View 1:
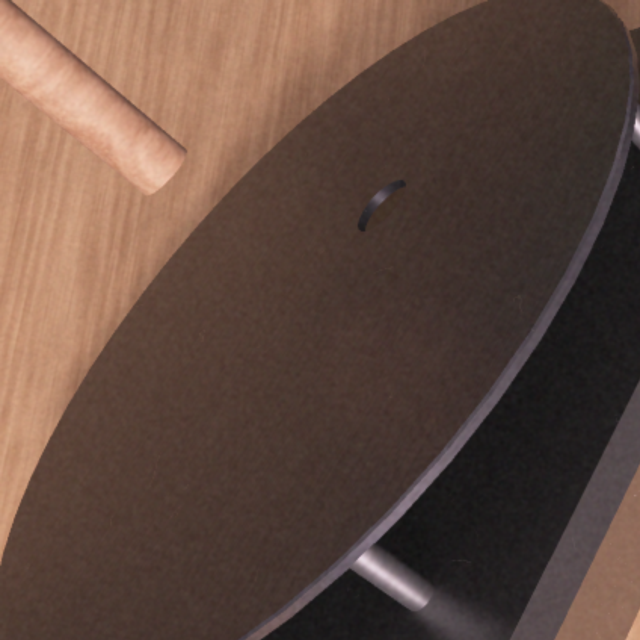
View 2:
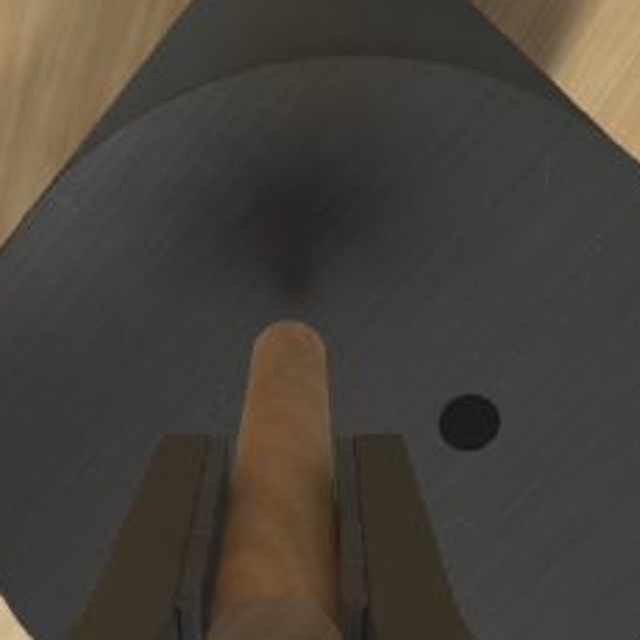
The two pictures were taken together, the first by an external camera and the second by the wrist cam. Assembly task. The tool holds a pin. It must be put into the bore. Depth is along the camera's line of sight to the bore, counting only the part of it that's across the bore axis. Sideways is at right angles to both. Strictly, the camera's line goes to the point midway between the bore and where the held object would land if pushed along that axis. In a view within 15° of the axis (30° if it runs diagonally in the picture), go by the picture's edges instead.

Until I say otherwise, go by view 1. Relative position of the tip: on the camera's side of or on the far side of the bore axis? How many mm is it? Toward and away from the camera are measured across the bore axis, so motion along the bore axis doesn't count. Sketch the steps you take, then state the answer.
View 1: tip at (165,171), bore at (381,205)
View 2: tip at (289,355), bore at (469,423)
Let g be the gap along the axis, d the offset away from view 1's camera, and s the offset downward in view 1
s ≈ 21.4 mm
In view 1 it looks 34.1 mm out along the axis: 0.94 g + 0.35 d - 0.02 s = 34.1
In view 2 it looks -20.3 mm out along the axis: 0.43 g - 0.9 d + 0.03 s = -20.3
Solving: g = 23.8 mm, d = 34.7 mm
=> far side, 34.7 mm
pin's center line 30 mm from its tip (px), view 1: (33,62)
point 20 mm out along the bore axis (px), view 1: (299,131)
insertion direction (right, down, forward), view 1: [0.61, 0.58, 0.54]
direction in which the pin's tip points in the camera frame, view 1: [0.61, 0.58, 0.54]
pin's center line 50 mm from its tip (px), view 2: (281,509)
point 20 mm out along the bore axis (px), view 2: (488,469)
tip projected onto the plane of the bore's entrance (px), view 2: (292,313)
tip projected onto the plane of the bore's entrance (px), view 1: (259,249)
